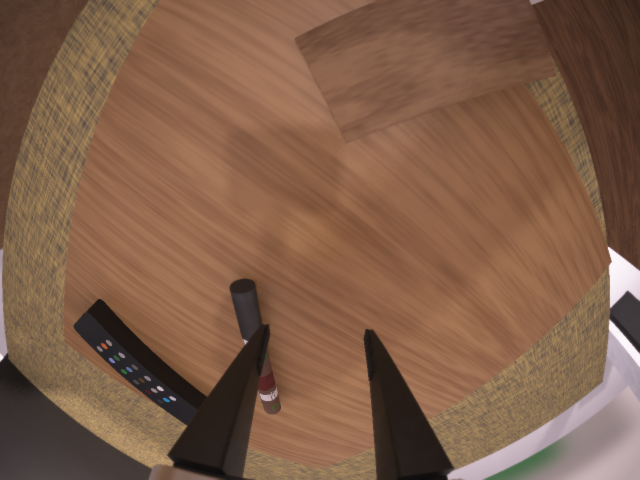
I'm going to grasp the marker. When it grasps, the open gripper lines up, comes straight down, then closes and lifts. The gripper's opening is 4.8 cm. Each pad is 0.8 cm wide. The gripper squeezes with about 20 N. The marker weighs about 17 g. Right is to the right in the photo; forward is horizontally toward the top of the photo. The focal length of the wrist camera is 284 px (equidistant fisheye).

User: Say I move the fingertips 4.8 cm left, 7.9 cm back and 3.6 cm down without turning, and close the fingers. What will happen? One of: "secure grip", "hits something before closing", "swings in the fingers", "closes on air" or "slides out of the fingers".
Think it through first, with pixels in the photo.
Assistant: Open fingertips: [230, 364] and [289, 370]
Their height above the table: 0.5 cm
Way in: clear.
The fingers overlap it by 1.1 cm from their tips.
Width at the pads: 1.5 cm
Once gripped, the pads press on it head-on.
Weight: about 17 g
Center of mass: [259, 360], 1.4 cm horizontally from the middle of where it's gripped
The pads can hold that.
Answer: secure grip
